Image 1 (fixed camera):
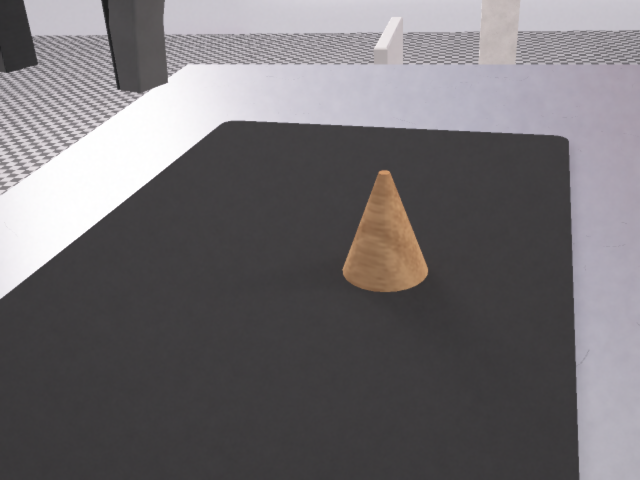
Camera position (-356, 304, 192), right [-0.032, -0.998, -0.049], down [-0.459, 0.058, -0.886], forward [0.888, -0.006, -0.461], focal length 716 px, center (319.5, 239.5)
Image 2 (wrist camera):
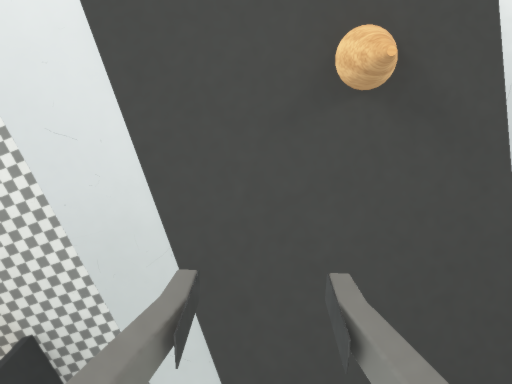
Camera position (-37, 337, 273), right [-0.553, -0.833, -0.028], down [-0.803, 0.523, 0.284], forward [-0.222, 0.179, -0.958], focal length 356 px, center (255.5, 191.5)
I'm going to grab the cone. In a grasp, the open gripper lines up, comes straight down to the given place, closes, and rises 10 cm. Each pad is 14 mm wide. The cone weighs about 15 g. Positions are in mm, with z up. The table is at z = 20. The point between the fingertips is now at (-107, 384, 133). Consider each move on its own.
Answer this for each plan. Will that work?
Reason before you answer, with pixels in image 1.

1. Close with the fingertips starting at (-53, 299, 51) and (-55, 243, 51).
Open fingertips: (325, 209) and (445, 204)
Their height above the table: 31 mm
Way in: clear.
The fingers overlap it by 20 mm from their tips.
Width at the pads: 18 mm
Once gripped, the pads press on it about 20° from head-on.
Weight: about 15 g
Center of mass: (384, 243), 3 mm horizontally from the middle of where it's gripped
The pads can hold that.
Answer: Yes

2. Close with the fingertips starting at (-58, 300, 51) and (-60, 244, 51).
Open fingertips: (324, 213) and (446, 208)
Their height above the table: 31 mm
Way in: clear.
The fingers overlap it by 19 mm from their tips.
Width at the pads: 17 mm
Once gripped, the pads press on it about 20° from head-on.
Weight: about 15 g
Center of mass: (384, 243), 0 mm horizontally from the middle of where it's gripped
The pads can hold that.
Answer: Yes

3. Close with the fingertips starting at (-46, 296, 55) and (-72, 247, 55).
Open fingertips: (330, 193) and (445, 211)
Their height above the table: 35 mm
Way in: clear.
The fingers overlap it by 15 mm from their tips.
Width at the pads: 14 mm
Once gripped, the pads press on it about 20° from head-on.
Weight: about 15 g
Center of mass: (384, 243), 0 mm horizontally from the middle of where it's gripped
The pads can hold that.
Answer: Yes

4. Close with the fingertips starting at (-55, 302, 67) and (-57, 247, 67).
Open fingertips: (316, 179) and (439, 173)
Their height above the table: 47 mm
Way in: clear.
The fingers overlap it by 3 mm from their tips.
Width at the pads: 7 mm
Once gripped, the pads press on it about 20° from head-on.
Weight: about 15 g
Center of mass: (384, 243), 0 mm horizontally from the middle of where it's gripped
The pads can hold that.
Answer: Yes

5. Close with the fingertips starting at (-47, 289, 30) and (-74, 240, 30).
Open fingertips: (346, 242) and (458, 262)
Their height above the table: 10 mm
Way in: clear.
The fingers overlap it by 40 mm from their tips.
Width at the pads: 33 mm
Once gripped, the pads press on it about 20° from head-on.
Weight: about 15 g
Center of mass: (384, 243), 2 mm horizontally from the middle of where it's gripped
The pads can hold that.
Answer: Yes
